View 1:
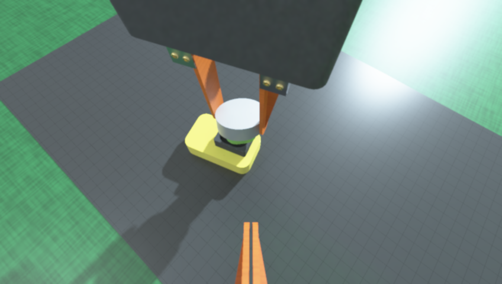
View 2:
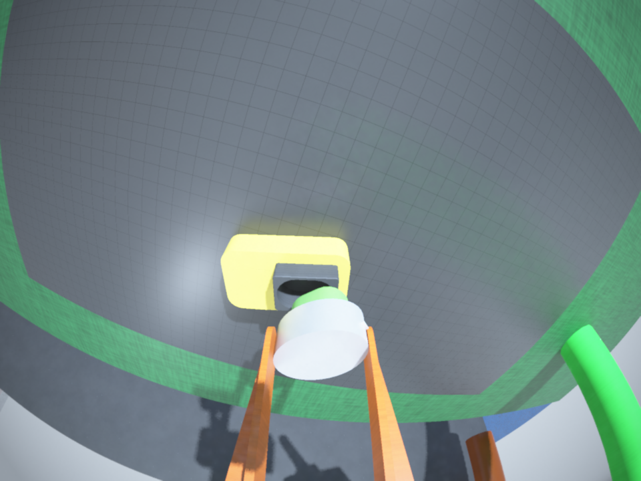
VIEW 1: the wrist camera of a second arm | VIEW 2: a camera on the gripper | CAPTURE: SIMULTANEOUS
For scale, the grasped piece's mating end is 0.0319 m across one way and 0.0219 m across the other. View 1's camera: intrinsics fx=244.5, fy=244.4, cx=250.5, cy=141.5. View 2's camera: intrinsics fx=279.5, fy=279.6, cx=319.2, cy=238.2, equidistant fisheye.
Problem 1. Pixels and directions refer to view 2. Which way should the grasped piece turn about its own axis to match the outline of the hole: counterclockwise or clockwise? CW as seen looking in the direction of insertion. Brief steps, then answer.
Across its leading end, its midline runs from [296, 314] to [343, 294]
Matched to the hole, that would run from [292, 303] to [346, 305]
So it's rolled about 32° counterclockwise
Final answer: clockwise
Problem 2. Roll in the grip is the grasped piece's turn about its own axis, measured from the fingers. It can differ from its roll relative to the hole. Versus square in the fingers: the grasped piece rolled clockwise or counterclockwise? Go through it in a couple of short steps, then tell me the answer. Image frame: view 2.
Across its leading end, its midline runs from [296, 314] to [343, 294]
Square in the fingers, that would run from [292, 304] to [346, 304]
So it's rolled about 29° counterclockwise
Final answer: counterclockwise
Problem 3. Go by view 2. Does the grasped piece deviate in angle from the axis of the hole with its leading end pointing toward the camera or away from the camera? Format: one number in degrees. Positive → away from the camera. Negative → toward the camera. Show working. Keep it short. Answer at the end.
If it were straight, the grasped piece would be seen about 44° from end-on
It's seen about 41° from end-on
Its rear end leans 44 - 41 = 3° toward the camera, so its leading end points away from the camera
Final answer: 3
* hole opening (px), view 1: [234, 135]
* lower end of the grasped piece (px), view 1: [241, 134]
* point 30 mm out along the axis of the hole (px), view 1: [232, 120]
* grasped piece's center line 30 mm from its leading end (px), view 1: [240, 117]
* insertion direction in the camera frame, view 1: [-0.01, 0.46, 0.89]
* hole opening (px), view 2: [305, 295]
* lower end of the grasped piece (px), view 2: [319, 304]
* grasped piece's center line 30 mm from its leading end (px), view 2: [319, 346]
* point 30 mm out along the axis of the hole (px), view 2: [303, 336]
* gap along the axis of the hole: 7.4 mm
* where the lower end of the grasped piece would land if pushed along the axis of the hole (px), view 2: [319, 295]
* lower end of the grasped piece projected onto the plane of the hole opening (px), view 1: [241, 138]
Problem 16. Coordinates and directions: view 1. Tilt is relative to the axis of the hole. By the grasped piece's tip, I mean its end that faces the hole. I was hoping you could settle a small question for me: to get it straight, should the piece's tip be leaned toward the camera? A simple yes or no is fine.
No
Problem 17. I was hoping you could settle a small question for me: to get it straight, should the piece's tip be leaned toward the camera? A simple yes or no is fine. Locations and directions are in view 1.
No
